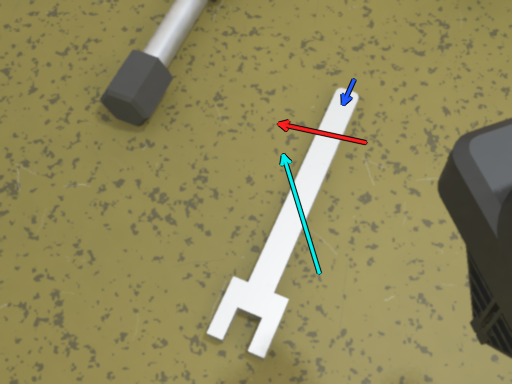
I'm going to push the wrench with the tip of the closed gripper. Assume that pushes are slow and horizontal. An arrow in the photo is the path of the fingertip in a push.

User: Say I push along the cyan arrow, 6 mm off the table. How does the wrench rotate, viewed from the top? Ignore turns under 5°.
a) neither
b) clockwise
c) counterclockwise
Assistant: c
